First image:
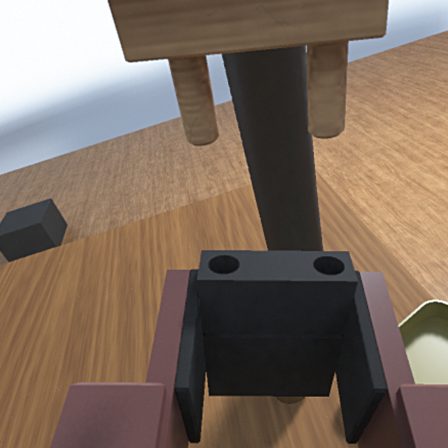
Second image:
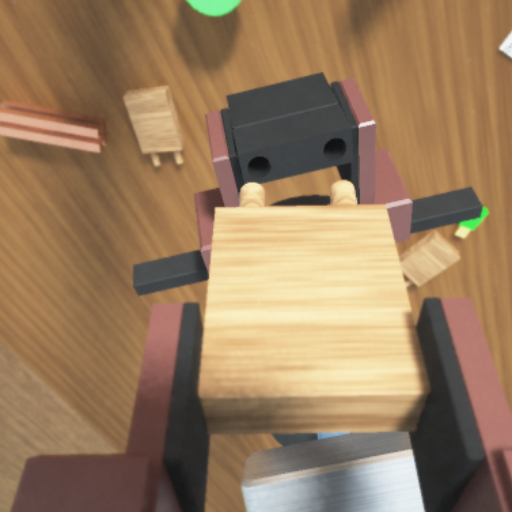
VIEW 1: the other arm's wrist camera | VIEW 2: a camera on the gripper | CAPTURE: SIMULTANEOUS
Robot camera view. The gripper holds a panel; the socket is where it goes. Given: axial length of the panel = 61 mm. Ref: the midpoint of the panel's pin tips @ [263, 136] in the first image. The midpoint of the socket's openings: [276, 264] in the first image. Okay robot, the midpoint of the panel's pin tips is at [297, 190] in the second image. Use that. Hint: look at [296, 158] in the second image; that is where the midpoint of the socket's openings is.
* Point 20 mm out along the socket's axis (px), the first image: [283, 165]
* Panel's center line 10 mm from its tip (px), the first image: [256, 69]
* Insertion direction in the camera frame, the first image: [-0.02, 0.73, 0.68]
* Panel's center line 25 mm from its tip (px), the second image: [302, 263]
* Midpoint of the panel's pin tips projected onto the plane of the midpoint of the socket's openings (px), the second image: [282, 144]
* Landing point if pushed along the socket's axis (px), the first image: [259, 250]
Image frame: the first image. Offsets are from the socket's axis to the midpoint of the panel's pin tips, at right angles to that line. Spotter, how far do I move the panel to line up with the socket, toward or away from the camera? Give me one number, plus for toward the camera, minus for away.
+4.6 mm
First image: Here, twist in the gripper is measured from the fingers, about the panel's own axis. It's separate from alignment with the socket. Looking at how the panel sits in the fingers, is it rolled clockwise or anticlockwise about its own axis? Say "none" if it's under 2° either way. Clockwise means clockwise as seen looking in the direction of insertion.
none
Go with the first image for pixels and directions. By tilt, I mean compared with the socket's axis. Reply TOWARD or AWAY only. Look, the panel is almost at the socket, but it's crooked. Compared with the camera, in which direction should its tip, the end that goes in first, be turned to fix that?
TOWARD
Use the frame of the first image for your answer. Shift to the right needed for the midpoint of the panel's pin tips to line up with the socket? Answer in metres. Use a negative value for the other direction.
+0.0036
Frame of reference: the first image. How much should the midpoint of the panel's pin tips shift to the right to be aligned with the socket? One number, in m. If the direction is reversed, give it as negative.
+0.0036
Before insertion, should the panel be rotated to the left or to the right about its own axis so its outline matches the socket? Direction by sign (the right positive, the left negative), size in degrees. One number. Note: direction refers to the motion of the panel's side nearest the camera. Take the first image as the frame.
+9
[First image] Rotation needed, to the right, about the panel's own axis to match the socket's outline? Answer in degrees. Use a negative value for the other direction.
+9
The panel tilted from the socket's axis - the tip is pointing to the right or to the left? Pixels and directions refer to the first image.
Right
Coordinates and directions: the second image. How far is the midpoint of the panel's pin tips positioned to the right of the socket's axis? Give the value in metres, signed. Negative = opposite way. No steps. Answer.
-0.0025
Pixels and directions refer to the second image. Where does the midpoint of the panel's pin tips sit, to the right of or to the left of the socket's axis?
Left
